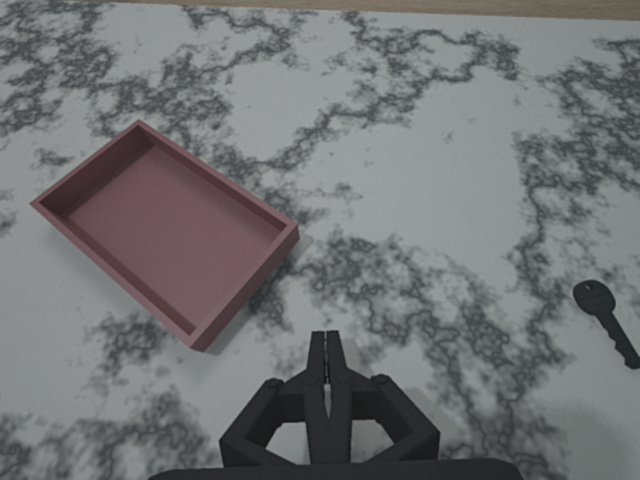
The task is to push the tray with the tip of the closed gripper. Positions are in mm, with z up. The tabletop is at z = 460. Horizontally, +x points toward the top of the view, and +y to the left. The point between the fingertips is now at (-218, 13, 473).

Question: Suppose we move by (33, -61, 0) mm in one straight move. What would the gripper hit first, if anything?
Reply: Nothing
